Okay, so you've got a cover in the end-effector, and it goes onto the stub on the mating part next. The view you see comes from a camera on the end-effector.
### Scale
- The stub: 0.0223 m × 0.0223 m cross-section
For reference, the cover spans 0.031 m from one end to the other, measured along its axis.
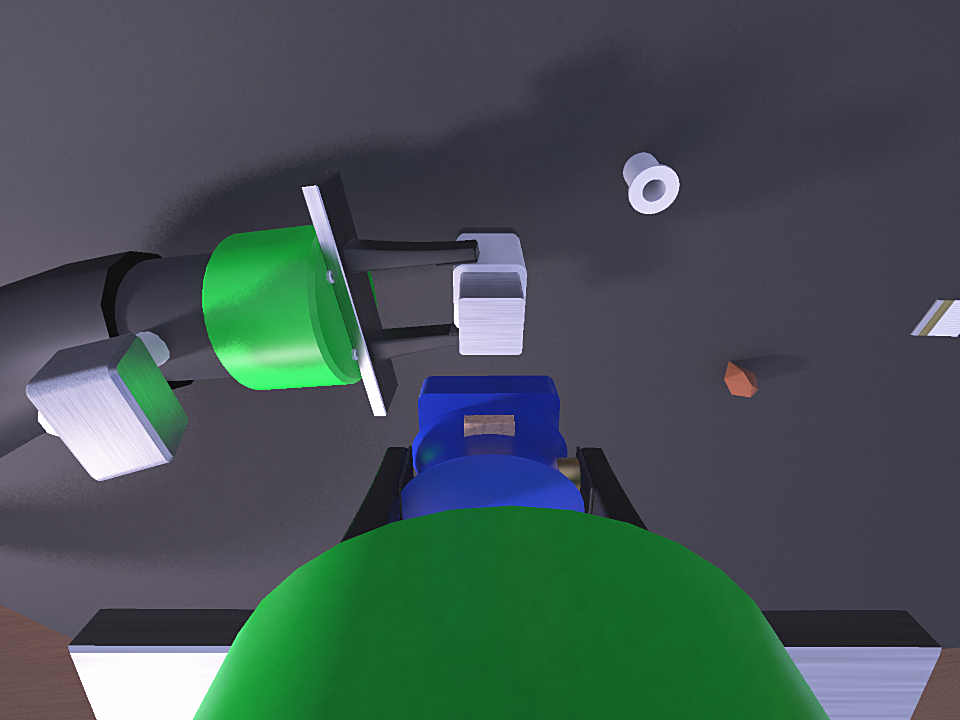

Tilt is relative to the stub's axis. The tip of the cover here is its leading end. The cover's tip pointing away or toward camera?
away

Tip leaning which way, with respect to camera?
Away from the camera.

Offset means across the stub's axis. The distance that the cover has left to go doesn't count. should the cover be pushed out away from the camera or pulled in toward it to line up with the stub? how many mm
pulled in toward the camera, 0.9 mm

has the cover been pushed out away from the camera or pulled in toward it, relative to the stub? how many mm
pushed out away from the camera, 0.9 mm

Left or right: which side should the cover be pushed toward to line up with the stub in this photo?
right

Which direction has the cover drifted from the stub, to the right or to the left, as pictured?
It has drifted to the left.

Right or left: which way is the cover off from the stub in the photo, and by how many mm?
Left, 2.0 mm
